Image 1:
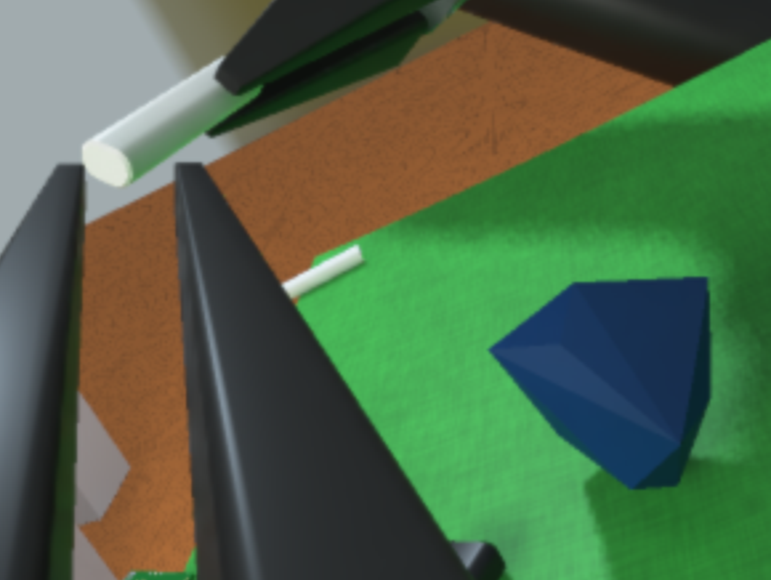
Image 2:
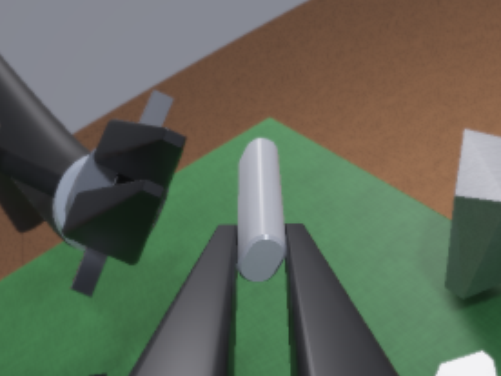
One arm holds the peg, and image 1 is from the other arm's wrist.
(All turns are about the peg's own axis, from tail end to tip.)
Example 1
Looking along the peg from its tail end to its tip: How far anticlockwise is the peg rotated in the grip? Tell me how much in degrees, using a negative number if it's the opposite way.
-26
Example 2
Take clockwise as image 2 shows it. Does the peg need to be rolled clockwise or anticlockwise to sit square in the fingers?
Anticlockwise
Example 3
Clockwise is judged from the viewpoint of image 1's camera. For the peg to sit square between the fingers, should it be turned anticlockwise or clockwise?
Clockwise
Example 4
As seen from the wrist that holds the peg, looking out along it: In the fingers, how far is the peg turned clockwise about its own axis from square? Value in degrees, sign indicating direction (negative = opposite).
26
